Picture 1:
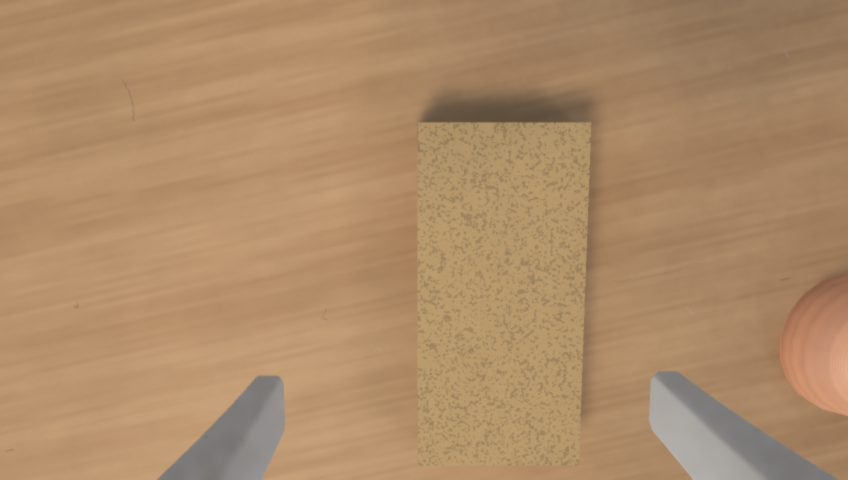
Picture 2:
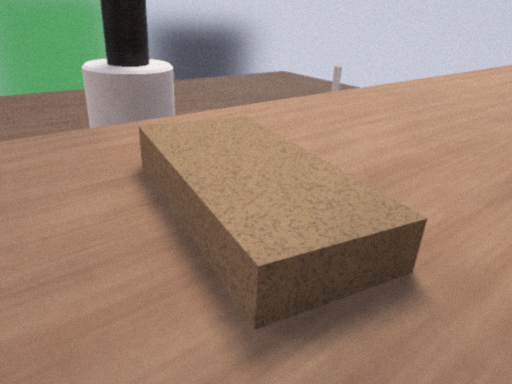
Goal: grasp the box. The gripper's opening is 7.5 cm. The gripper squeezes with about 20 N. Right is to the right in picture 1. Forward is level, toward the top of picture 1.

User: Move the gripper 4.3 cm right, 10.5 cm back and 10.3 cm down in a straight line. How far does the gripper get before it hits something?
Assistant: All the way
